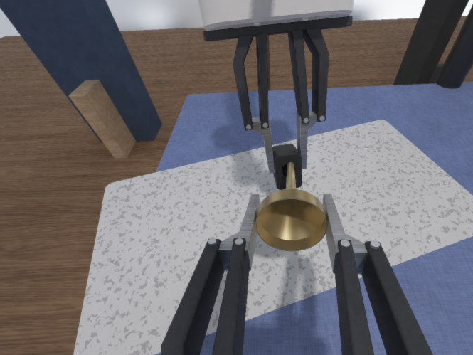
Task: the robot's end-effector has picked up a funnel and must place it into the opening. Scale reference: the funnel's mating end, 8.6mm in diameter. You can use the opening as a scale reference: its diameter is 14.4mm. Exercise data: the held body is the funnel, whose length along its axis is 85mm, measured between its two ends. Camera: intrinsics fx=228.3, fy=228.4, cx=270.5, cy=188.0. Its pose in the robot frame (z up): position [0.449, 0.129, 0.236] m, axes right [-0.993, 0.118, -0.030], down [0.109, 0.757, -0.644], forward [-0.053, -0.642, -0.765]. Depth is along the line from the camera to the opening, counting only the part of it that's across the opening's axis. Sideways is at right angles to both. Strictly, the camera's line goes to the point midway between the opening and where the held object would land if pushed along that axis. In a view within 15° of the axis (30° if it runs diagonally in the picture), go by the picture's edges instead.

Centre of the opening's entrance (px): (288, 170)
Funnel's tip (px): (290, 165)
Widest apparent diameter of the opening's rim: 14 px
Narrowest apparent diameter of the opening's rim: 13 px
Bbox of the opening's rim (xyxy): [281, 163, 295, 176]
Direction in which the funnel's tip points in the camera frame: [0.07, -0.55, 0.83]
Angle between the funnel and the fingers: 0°
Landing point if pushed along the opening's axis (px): (289, 163)
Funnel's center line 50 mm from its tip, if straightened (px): (302, 188)

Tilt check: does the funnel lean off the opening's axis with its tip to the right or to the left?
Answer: Right

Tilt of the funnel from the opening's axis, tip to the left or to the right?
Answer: Right

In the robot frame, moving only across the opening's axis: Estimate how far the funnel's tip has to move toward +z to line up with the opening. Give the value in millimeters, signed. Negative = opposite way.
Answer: -7

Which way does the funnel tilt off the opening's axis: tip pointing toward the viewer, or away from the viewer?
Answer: Toward

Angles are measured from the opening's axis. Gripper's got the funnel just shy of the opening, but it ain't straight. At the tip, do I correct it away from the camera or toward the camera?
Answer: Away

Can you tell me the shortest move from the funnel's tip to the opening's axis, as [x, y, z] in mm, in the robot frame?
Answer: [1.3, 2.9, -6.8]

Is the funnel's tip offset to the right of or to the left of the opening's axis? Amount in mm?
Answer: Right, 4 mm

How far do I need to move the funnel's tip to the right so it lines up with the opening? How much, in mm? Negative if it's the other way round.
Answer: -4

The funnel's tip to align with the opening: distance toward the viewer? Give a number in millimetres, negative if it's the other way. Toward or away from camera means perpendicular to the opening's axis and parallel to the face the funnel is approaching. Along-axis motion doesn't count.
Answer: -6

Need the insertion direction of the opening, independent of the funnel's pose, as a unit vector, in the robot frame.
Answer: [0.00, -0.92, -0.39]
